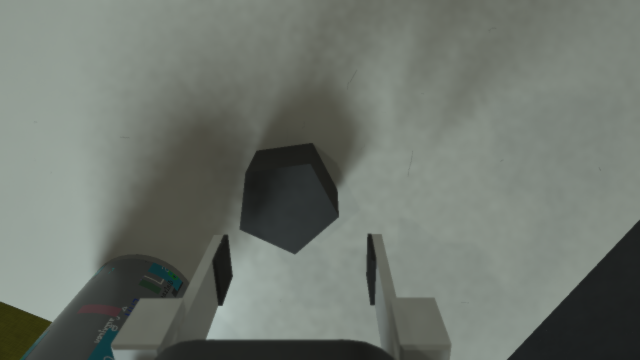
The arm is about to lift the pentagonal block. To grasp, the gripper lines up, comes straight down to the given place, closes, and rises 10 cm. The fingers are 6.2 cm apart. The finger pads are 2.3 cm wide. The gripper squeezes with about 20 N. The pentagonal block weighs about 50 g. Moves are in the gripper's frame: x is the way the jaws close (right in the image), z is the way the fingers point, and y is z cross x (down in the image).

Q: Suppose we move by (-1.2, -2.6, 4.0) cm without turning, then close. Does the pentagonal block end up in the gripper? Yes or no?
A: Yes
